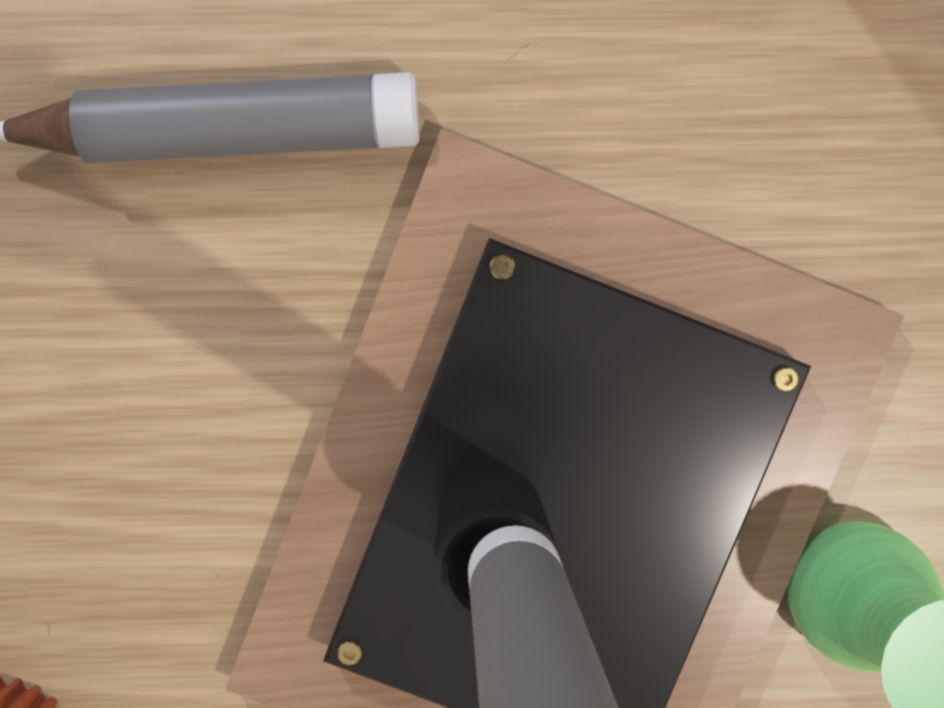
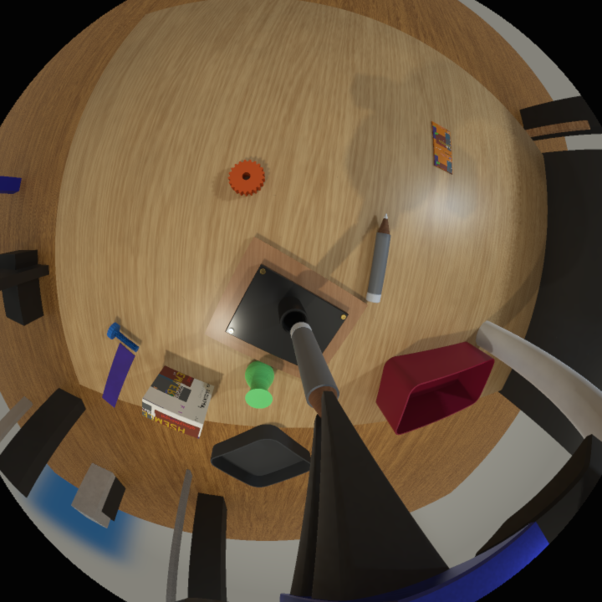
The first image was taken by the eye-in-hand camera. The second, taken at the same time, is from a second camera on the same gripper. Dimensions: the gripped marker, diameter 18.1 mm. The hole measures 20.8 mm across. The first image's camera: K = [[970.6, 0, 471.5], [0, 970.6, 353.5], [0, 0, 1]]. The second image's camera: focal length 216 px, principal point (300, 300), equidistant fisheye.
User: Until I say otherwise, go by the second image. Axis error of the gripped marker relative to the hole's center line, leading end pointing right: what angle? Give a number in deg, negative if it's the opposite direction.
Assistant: 0
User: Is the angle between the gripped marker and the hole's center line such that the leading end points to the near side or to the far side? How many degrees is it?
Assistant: near side, 1°
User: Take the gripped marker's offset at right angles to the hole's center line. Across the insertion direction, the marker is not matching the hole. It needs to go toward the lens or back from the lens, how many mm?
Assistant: Toward the lens, 4.4 mm.
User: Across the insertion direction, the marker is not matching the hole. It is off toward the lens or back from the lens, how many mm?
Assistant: Back from the lens, 4.4 mm.
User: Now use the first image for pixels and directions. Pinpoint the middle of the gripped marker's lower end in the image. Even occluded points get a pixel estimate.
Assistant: (514, 569)
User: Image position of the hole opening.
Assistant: (497, 572)
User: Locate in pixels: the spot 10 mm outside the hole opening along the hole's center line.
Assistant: (499, 588)
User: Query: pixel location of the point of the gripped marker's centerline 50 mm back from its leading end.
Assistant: (540, 679)
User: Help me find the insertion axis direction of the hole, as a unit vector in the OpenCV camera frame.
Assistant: [-0.01, -0.09, 1.00]
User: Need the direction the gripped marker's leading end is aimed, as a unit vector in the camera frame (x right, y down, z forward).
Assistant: [-0.03, -0.10, 0.99]
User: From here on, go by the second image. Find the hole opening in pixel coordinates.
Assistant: (294, 322)
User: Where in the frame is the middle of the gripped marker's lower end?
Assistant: (300, 331)
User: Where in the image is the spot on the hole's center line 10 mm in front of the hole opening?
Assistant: (296, 327)
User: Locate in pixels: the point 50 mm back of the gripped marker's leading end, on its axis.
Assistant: (311, 363)
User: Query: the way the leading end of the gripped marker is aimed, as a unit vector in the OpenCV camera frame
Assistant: [-0.14, -0.29, 0.95]
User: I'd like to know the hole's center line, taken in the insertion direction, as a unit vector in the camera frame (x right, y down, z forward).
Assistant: [-0.14, -0.28, 0.95]
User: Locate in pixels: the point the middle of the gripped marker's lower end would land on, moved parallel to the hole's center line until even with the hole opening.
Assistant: (298, 326)
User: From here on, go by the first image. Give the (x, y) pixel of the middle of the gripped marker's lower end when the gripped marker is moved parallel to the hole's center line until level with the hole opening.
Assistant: (511, 551)
